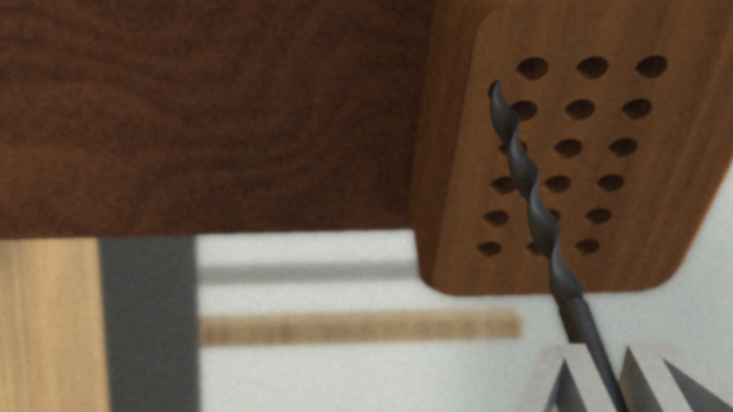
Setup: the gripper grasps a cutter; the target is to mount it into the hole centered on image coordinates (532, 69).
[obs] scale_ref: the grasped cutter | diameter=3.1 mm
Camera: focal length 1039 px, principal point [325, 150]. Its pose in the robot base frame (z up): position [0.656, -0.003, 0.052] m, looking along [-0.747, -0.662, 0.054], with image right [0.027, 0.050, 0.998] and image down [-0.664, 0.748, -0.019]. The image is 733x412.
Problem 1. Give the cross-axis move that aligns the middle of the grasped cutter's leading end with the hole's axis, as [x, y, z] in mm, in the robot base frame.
[1.3, 0.0, 4.7]
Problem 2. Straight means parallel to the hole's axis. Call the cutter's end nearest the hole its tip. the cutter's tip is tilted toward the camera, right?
yes
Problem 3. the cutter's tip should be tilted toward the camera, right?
no
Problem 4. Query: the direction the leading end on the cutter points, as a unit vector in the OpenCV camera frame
[-0.15, -0.74, 0.66]
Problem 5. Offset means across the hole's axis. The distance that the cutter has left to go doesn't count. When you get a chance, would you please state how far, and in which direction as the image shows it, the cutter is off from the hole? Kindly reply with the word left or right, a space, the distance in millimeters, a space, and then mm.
left 4.8 mm
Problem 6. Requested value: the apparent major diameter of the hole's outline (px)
34
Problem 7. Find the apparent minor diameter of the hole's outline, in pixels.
23
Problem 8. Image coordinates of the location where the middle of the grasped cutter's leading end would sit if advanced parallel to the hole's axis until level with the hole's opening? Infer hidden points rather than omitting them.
[491, 77]
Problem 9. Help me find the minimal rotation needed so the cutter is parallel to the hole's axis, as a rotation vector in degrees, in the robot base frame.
[-6, 0, 0]
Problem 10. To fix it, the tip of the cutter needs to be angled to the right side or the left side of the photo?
It needs to be angled to the right side.
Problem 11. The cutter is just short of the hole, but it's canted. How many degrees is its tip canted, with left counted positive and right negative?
+5°
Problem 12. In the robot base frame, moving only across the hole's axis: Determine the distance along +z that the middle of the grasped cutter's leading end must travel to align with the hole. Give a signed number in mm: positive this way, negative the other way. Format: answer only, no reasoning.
4.7
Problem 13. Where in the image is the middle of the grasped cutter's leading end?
[494, 88]
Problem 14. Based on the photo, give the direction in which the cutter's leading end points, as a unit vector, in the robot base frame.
[0.00, -1.00, -0.10]
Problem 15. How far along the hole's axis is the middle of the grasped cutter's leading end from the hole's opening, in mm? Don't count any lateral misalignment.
2.0 mm
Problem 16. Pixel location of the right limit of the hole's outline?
[548, 65]
